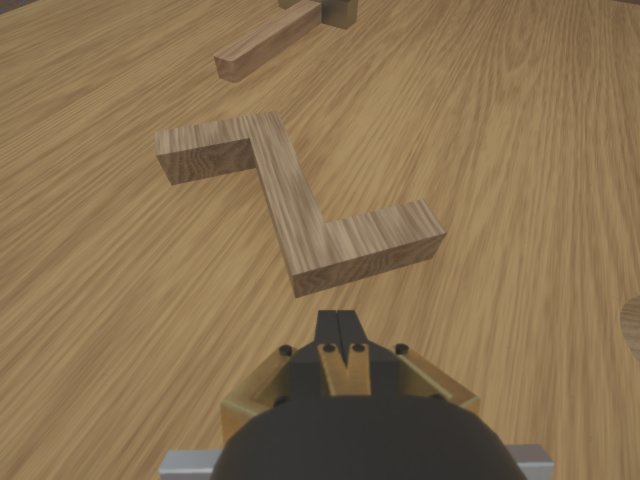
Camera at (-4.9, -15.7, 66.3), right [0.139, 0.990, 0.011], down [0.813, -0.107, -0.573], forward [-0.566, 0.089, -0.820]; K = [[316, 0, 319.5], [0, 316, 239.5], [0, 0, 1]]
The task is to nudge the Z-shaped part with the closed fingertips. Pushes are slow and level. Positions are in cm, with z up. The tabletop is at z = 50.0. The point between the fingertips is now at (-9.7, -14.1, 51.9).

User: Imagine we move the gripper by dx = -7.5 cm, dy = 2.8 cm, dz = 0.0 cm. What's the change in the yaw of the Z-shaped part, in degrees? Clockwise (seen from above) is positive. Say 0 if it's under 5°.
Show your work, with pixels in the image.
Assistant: The push goes from (336, 328) to (361, 201).
In the image, it goes mostly up.
The center of mass is at (285, 191). Projected to the push's height, it's at (284, 184).
The push's line passes right of the center of mass.
Pushing up, right of the center of mass, turns it counterclockwise.
Answer: -21

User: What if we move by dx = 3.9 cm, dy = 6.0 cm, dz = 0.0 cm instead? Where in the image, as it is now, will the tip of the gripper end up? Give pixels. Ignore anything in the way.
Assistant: (495, 400)

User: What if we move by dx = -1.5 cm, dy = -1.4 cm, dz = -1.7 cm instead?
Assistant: (304, 314)

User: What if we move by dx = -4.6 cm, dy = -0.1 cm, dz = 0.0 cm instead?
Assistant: (321, 246)
